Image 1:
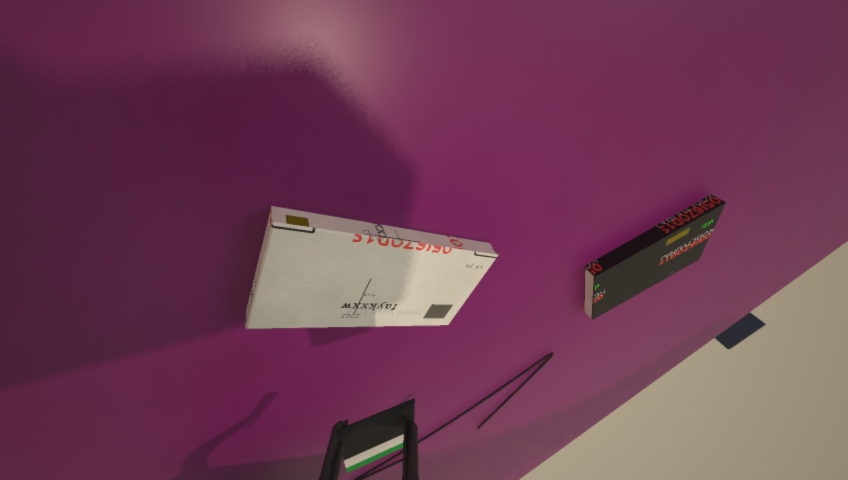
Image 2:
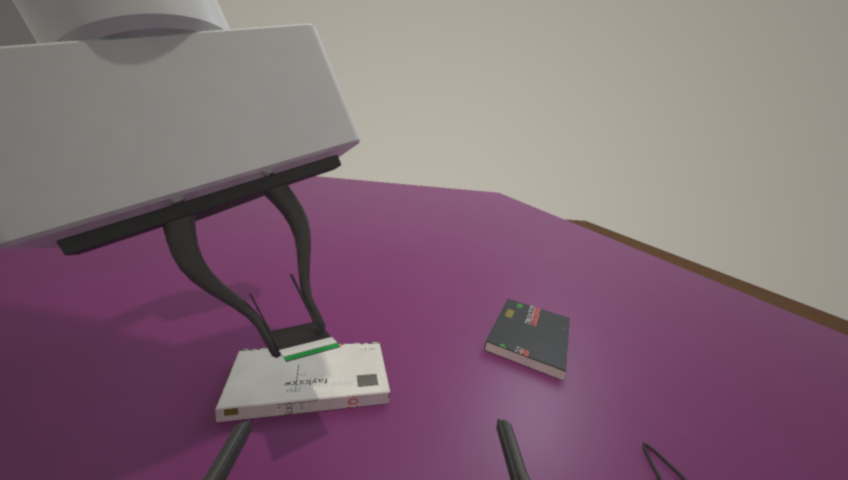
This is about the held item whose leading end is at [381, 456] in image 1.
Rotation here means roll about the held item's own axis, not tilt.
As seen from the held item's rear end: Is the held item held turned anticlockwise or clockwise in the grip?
anticlockwise

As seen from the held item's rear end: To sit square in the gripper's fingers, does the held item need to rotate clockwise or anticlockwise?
clockwise

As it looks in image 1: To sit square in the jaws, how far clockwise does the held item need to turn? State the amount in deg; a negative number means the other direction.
+22
